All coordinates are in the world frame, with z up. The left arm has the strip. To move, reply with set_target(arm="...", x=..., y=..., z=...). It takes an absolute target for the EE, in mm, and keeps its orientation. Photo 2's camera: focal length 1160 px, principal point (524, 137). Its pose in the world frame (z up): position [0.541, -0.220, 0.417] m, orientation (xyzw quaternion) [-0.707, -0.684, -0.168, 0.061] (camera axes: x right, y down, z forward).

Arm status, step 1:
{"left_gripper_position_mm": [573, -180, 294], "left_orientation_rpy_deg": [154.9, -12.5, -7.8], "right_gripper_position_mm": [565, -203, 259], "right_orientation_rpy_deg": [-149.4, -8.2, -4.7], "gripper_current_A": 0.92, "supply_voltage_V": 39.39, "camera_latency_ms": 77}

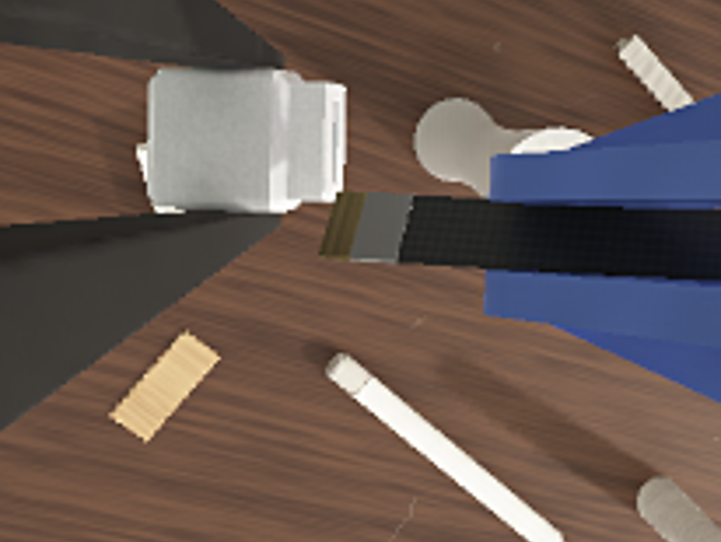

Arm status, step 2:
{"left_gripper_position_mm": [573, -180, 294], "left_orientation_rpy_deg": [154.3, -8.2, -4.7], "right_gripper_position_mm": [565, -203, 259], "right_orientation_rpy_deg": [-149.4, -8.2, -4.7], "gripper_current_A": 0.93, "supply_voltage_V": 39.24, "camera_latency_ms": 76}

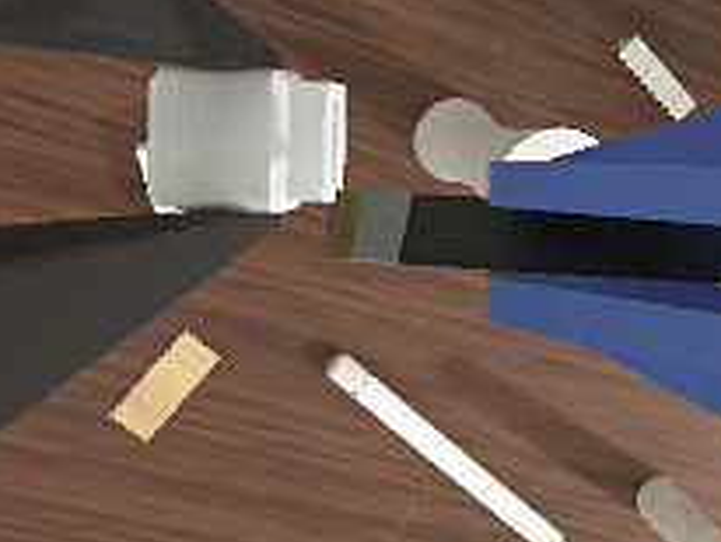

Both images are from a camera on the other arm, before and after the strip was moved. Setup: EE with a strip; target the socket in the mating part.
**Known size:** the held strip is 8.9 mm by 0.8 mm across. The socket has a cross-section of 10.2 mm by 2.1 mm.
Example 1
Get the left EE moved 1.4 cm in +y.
set_target(arm="left", x=573, y=-166, z=294)
